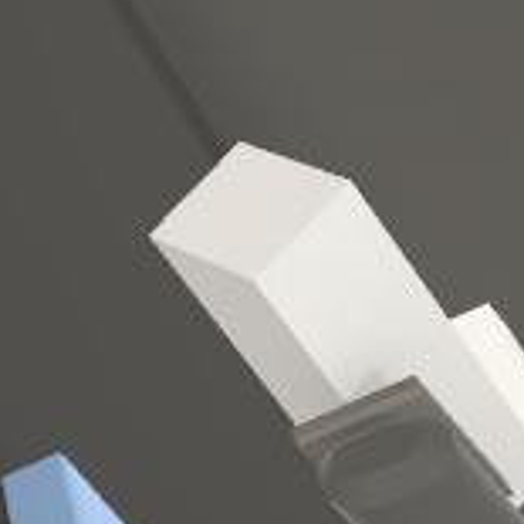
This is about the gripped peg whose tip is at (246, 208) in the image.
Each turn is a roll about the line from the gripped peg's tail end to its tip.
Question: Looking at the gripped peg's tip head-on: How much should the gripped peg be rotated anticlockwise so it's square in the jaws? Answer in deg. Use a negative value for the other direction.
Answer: -31
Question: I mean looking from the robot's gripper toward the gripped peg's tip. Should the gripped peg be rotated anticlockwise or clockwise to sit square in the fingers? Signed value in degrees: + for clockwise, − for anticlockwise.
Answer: -31
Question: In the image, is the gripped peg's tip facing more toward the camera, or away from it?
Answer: toward
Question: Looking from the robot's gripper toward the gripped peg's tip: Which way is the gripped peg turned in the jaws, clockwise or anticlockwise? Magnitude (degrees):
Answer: clockwise, 31°
